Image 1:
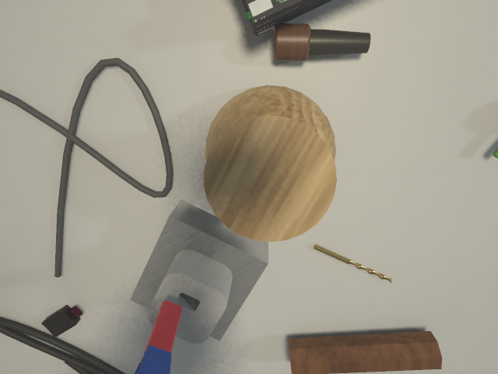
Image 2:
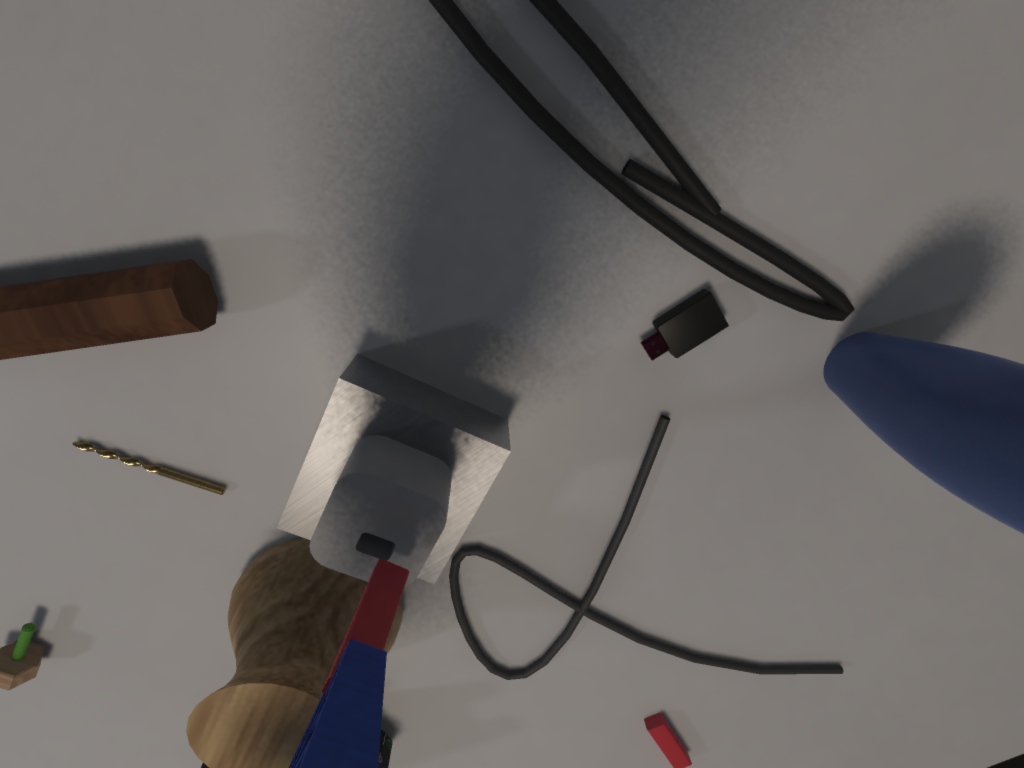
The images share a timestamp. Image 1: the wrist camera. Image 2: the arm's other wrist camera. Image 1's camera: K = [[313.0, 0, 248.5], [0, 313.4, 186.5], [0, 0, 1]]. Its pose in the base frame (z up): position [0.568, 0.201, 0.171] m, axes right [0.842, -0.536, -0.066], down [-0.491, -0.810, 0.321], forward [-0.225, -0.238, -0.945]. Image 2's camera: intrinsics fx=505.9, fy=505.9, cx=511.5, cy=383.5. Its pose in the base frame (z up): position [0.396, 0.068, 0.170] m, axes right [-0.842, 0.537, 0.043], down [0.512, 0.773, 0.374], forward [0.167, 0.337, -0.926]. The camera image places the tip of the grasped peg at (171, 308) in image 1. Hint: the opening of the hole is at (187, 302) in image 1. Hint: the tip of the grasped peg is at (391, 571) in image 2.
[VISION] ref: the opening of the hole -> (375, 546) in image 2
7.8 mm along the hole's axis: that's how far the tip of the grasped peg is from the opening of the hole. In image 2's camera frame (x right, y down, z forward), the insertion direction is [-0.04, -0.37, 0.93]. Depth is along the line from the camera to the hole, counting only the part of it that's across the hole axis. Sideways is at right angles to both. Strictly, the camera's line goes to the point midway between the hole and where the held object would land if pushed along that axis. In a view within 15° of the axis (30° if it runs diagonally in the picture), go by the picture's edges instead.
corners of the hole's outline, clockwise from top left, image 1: (180, 291), (200, 301), (194, 312), (174, 303)
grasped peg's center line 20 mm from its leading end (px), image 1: (161, 341)
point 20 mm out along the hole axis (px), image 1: (176, 333)
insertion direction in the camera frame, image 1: [0.07, -0.32, 0.94]
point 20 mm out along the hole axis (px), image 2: (359, 597)
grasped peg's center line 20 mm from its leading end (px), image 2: (369, 629)
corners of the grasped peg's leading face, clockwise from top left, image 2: (379, 557), (410, 570), (402, 585), (371, 572)
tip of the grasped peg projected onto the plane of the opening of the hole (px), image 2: (395, 553)
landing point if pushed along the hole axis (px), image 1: (175, 297)

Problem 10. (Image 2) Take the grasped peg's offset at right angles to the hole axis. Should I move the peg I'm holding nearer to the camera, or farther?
I should move it nearer.

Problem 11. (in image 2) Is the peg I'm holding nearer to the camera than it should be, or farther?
It's farther than it should be.

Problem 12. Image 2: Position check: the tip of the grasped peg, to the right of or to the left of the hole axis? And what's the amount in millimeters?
right, 6 mm

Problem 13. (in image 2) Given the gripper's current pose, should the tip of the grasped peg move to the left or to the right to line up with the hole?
left

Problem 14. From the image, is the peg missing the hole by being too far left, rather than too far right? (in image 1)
Yes

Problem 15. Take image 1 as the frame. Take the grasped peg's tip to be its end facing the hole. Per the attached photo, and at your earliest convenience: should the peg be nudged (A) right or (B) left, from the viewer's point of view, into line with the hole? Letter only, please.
A
